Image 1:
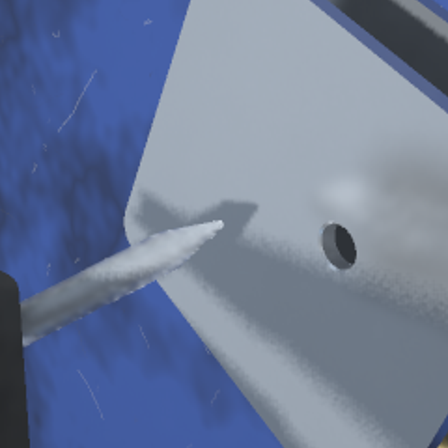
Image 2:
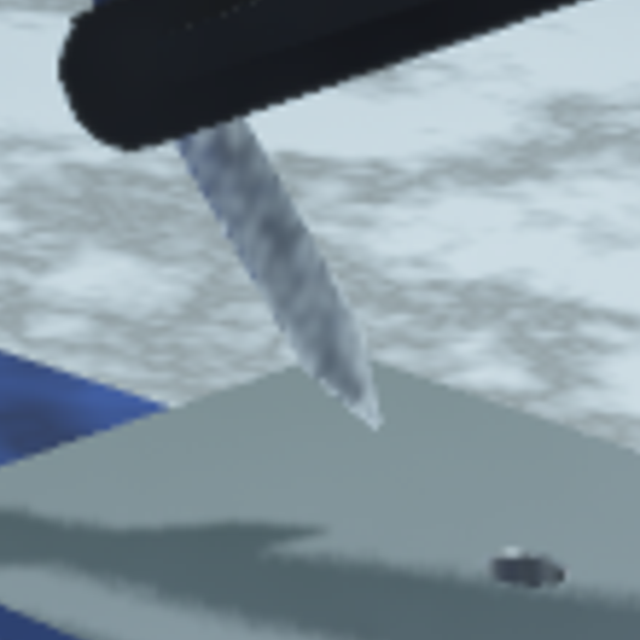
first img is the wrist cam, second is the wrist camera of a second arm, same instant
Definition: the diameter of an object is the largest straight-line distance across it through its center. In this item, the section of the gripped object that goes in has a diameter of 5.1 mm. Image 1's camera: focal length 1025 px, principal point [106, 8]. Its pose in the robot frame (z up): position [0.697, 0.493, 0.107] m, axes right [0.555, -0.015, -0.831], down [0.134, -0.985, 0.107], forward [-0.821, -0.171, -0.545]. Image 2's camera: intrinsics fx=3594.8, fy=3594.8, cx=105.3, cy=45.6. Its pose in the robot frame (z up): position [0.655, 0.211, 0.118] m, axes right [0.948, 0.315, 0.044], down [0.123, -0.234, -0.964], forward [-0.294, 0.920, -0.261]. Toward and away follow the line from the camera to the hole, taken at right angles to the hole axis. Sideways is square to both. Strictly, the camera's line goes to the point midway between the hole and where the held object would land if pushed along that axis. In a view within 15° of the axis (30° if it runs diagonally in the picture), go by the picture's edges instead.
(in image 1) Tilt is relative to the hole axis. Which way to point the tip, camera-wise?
Away from the camera.
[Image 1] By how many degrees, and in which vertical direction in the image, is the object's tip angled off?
9.5° up
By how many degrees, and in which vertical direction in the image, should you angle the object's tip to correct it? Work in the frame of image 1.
9.5° down
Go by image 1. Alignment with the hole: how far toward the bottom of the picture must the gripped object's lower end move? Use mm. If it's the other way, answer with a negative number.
+6.8
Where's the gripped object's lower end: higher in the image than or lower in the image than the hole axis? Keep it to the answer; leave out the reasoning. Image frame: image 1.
higher
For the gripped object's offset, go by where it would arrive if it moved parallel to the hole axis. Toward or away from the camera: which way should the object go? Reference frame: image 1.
Toward the camera
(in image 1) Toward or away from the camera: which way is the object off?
Away from the camera
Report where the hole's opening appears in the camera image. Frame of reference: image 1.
[336, 247]
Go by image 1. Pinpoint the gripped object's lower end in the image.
[222, 222]
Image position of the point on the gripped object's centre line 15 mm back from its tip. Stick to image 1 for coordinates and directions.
[116, 276]
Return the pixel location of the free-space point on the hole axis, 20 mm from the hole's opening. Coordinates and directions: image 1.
[209, 289]
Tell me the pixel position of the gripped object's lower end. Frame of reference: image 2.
[375, 425]
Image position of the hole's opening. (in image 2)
[524, 567]
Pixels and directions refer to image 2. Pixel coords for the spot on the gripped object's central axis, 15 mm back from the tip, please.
[287, 269]
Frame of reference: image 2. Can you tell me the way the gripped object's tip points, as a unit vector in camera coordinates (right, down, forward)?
[0.44, 0.76, 0.48]
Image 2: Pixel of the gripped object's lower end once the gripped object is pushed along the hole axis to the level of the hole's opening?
[368, 534]
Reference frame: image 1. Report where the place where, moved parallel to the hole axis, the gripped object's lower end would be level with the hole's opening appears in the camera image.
[271, 208]
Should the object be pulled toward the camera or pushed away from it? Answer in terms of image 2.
pulled
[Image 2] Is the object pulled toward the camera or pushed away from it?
pushed
